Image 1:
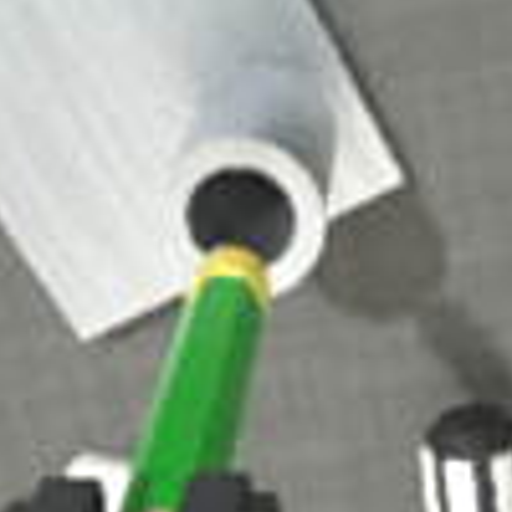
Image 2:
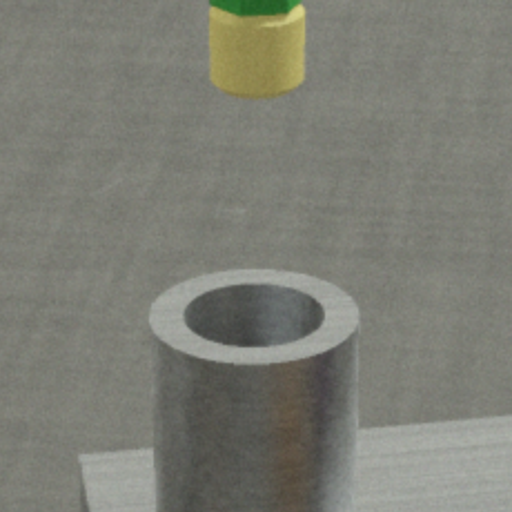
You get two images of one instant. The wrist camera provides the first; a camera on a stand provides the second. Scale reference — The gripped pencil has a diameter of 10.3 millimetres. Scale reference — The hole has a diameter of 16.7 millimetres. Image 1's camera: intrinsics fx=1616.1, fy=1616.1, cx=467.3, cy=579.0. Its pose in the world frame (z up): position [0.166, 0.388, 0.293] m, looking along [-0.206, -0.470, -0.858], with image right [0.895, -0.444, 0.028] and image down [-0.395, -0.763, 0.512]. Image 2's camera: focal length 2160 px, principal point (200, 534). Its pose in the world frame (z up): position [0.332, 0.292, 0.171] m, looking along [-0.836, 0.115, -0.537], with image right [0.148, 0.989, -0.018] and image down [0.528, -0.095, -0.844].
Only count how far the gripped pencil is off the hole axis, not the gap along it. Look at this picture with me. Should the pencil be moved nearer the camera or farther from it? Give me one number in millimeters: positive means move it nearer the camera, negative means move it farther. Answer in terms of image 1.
-1 mm
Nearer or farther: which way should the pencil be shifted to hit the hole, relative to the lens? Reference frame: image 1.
Farther
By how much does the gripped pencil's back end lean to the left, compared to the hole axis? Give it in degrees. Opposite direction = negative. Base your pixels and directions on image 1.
0
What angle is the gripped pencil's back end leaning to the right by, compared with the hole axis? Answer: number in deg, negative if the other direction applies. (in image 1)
0
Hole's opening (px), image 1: (241, 220)
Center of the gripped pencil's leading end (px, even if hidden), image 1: (232, 282)
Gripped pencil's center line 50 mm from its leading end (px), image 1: (187, 445)
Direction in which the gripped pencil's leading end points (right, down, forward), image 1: [-0.03, -0.51, 0.86]
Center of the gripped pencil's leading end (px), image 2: (257, 85)
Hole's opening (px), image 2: (253, 314)
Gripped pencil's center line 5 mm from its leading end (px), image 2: (257, 41)
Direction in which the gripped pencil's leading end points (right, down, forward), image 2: [0.02, 0.84, 0.54]
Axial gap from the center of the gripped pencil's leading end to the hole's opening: 29 mm
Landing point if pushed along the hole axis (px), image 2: (258, 321)
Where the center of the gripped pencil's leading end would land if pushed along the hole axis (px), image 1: (251, 213)
